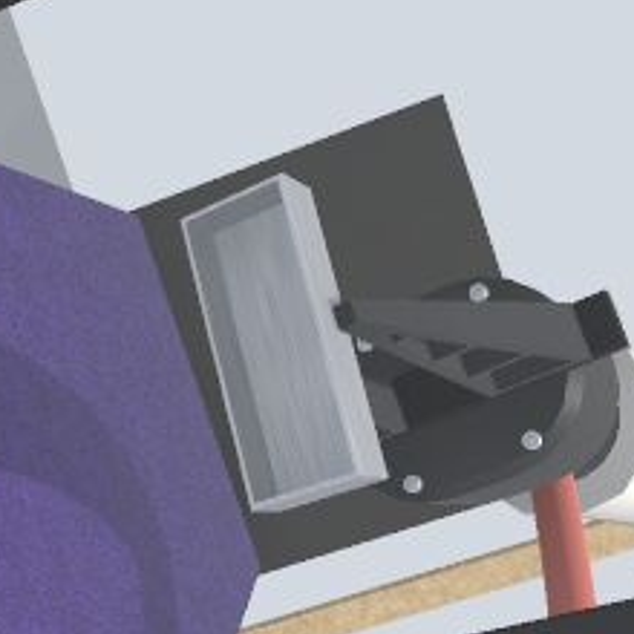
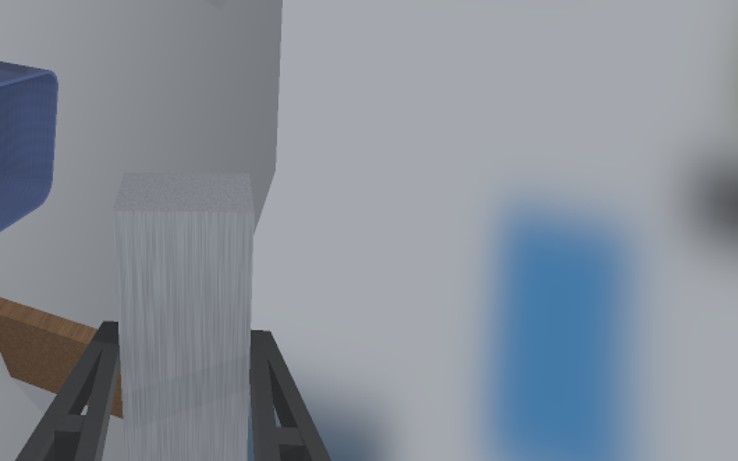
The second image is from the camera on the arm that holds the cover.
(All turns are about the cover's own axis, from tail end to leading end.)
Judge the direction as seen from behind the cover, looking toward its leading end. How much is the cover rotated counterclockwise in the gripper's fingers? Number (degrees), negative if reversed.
+3
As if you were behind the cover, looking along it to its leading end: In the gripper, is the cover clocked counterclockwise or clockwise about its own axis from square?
Counterclockwise
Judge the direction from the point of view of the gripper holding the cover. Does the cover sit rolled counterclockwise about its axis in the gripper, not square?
Yes
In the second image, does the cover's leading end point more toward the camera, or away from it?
Away
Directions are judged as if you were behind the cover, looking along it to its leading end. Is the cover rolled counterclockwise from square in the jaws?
Yes
